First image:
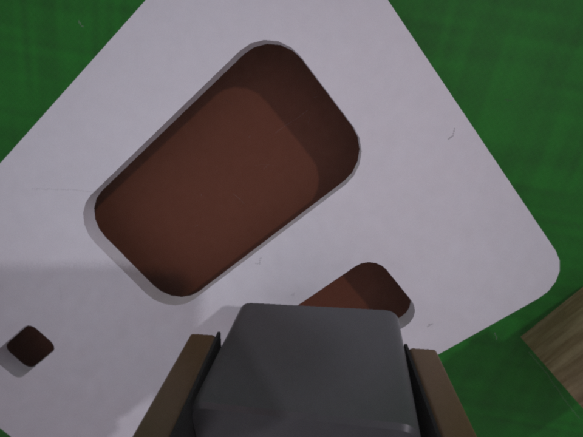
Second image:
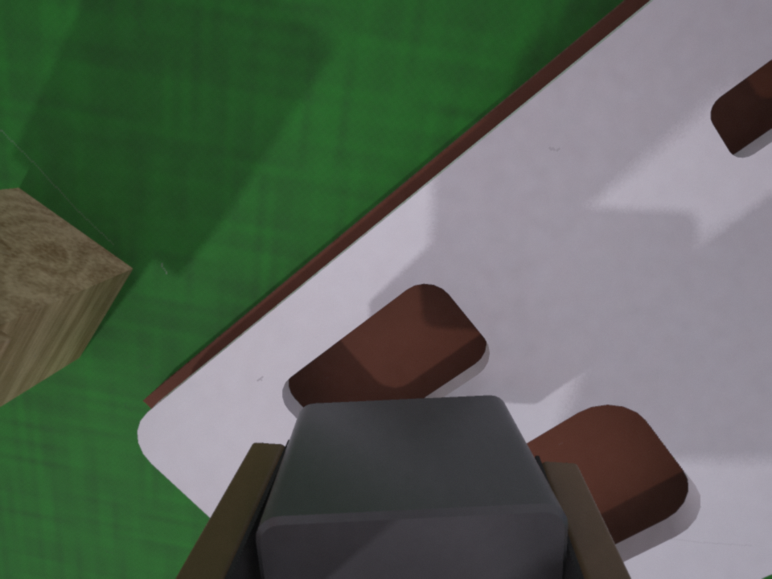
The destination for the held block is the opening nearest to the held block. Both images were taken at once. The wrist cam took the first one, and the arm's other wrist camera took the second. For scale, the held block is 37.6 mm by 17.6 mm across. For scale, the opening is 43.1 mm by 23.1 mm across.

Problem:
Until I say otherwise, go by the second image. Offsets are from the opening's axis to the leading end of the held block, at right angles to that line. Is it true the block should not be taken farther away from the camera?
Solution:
Yes
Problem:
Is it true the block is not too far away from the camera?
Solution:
No
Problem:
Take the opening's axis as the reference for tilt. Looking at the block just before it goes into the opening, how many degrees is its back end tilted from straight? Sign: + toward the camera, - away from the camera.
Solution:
+5°
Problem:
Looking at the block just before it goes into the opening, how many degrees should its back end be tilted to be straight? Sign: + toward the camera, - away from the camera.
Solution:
-5°
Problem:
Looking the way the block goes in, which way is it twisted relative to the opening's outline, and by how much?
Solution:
Clockwise, 37°
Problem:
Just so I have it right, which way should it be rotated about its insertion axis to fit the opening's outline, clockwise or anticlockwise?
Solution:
Anticlockwise
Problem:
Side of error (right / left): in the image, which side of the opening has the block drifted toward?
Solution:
Right
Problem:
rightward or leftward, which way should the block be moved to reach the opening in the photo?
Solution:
leftward
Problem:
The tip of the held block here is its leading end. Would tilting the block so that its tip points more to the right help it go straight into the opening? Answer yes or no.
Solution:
yes
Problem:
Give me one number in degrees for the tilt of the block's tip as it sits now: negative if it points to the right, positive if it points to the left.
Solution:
+5°
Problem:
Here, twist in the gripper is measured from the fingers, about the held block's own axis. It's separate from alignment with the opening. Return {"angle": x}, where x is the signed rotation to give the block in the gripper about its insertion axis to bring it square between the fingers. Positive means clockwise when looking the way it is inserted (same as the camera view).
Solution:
{"angle": 4}
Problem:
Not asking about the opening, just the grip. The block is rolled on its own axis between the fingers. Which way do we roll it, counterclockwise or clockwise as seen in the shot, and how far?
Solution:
Clockwise, 4°
